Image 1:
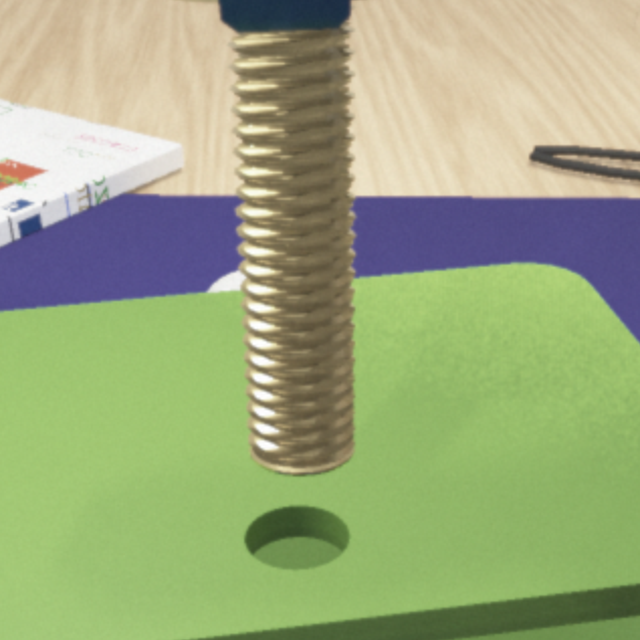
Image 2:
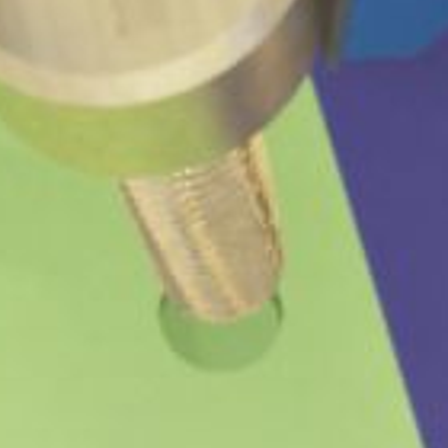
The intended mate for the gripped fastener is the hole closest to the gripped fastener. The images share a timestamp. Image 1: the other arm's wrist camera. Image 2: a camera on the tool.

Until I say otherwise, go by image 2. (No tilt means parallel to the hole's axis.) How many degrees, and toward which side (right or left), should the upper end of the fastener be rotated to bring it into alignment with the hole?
6.6° to the right
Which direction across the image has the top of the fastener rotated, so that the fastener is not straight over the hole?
Left
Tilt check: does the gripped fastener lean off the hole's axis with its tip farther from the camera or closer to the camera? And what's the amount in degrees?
farther, 0.6°
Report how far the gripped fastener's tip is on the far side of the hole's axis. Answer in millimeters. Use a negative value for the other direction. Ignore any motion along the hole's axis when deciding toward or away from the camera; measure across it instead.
0.9
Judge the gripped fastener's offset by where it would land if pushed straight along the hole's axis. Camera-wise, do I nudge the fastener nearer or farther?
nearer
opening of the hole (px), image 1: (297, 536)
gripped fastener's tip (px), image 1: (302, 453)
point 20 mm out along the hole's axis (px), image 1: (291, 386)
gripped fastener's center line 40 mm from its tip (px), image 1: (291, 68)
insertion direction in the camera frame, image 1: [0.03, 0.80, 0.59]
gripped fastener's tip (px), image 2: (221, 263)
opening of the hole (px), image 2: (220, 312)
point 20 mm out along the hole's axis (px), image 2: (222, 239)
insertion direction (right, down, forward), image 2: [0.03, 0.35, 0.94]
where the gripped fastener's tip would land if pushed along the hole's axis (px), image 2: (219, 304)
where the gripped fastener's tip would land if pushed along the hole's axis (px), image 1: (304, 536)
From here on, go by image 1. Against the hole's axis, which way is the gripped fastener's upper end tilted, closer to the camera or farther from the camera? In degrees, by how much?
farther, 6.6°
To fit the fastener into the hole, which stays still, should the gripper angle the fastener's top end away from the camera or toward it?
Angle the top end 6.6 degrees toward the camera.
